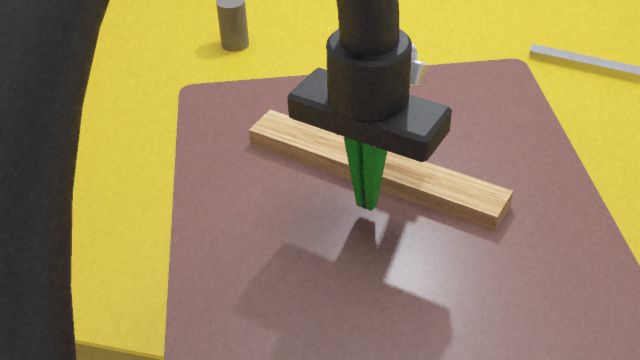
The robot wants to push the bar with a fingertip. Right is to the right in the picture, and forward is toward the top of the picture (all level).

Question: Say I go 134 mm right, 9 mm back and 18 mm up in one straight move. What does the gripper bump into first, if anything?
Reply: Nothing
